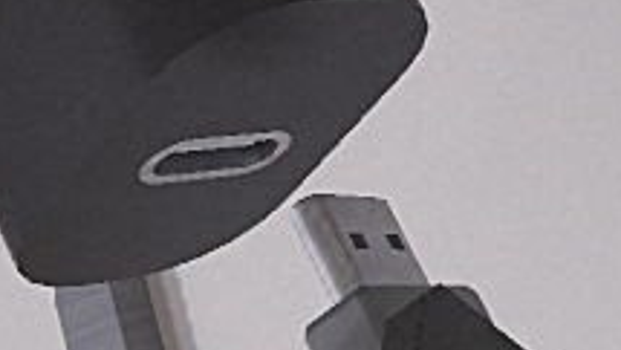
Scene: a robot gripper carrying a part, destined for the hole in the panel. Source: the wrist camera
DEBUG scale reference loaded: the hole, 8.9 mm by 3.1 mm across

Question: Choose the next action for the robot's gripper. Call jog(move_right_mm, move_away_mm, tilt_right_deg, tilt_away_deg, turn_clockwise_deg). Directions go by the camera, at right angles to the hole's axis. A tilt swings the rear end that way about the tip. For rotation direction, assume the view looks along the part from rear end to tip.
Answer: jog(-5.1, 0.7, 0, 0, -14)
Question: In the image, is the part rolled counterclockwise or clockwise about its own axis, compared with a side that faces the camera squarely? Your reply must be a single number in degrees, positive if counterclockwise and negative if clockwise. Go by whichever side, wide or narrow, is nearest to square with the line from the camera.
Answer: 31
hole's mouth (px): (216, 156)
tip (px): (337, 204)
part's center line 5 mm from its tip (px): (374, 277)
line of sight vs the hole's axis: 67°
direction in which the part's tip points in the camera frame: [-0.46, -0.85, 0.26]
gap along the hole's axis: 6.3 mm
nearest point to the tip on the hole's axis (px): (261, 246)
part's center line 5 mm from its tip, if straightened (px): (374, 277)
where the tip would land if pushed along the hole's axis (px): (292, 115)
